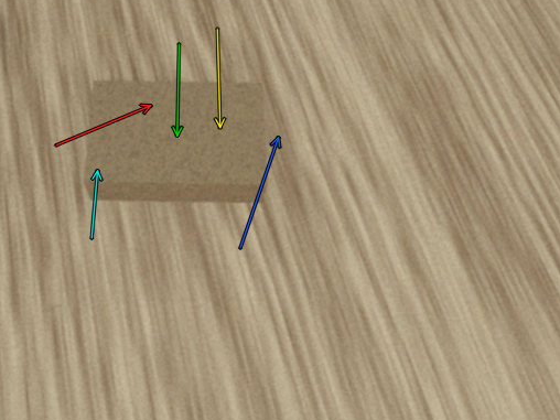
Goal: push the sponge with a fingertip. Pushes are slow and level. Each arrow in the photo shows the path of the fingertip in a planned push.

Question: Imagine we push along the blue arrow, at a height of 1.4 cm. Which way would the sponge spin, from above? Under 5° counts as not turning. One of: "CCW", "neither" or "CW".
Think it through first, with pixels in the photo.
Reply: The push goes from (240, 248) to (278, 137).
In the photo, it goes mostly up.
The center of mass is at (177, 141).
The push's line passes right of the center of mass.
Pushing up, right of the center of mass, turns it counterclockwise.
Answer: CCW
